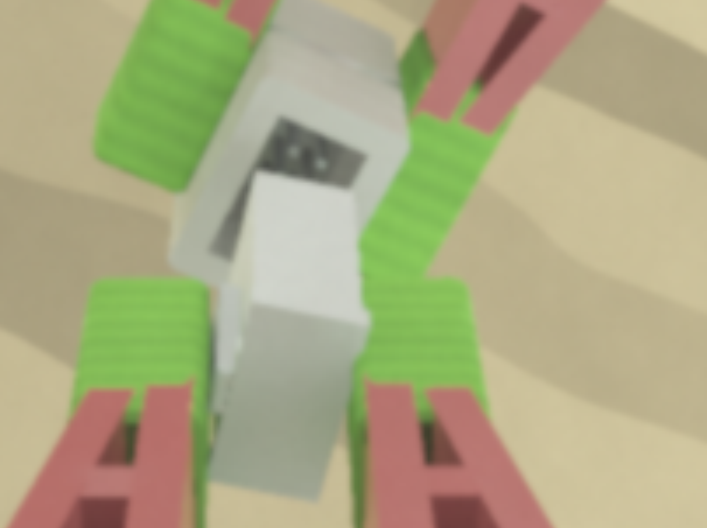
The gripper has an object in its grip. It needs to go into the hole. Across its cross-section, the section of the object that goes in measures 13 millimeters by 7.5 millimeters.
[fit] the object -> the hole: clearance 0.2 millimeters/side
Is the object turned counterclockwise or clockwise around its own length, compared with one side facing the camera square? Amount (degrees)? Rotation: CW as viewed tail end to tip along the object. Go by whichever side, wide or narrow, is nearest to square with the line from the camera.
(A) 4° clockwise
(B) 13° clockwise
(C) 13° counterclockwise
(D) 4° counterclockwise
B

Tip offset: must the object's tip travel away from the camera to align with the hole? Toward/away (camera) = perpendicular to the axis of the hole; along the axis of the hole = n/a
no

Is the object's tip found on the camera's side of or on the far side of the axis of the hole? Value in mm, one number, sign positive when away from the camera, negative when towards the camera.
+1

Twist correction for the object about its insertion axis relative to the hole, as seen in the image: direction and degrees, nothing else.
clockwise 13°

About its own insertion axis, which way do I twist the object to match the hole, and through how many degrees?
Clockwise, through 13 degrees.

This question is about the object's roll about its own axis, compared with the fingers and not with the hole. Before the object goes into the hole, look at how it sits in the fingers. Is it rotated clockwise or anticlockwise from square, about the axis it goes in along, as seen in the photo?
It's rotated clockwise from square.
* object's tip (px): [285, 254]
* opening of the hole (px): [286, 204]
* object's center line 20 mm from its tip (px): [285, 388]
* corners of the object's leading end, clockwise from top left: [256, 169], [353, 190], [312, 336], [219, 317]
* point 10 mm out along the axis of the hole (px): [287, 262]
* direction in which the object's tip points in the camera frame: [0.01, -0.51, 0.86]
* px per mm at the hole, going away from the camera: 11.4
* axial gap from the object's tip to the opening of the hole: 7 mm
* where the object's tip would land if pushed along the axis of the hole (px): [285, 215]
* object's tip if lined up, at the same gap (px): [286, 243]
